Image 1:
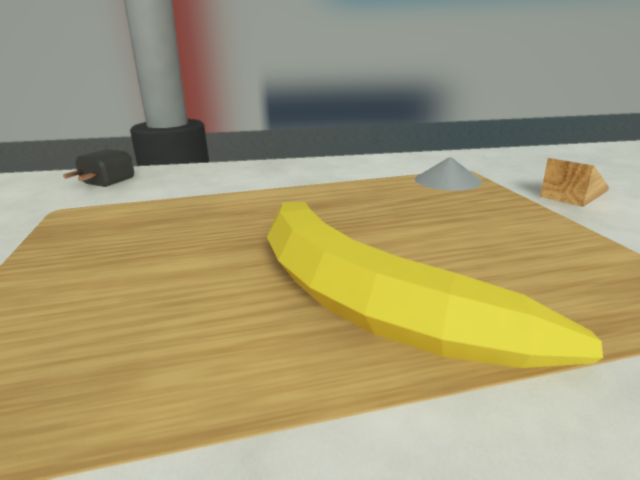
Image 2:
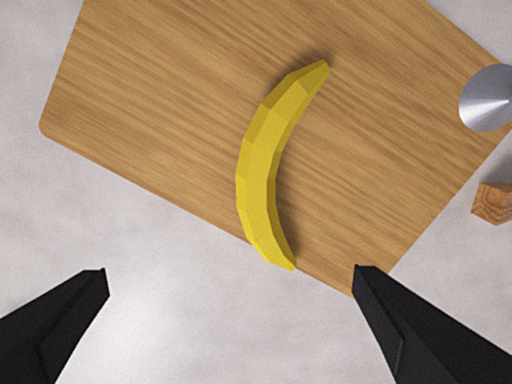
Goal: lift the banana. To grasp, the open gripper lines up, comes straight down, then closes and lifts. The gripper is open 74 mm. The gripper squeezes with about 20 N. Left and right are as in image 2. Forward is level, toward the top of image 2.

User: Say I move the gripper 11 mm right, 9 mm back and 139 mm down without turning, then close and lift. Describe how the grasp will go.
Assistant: The fingers miss it, and close on air.

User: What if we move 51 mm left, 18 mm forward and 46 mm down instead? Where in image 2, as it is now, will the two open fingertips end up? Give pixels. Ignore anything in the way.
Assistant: (28, 182) and (203, 181)

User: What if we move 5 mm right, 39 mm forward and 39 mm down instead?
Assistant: (150, 133) and (341, 132)

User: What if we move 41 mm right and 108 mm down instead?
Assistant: (246, 180) and (359, 179)

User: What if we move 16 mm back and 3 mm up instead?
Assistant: (112, 331) and (350, 326)

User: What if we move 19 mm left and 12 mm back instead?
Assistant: (52, 314) and (289, 310)

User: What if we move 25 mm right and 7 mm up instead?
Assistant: (187, 294) and (446, 290)
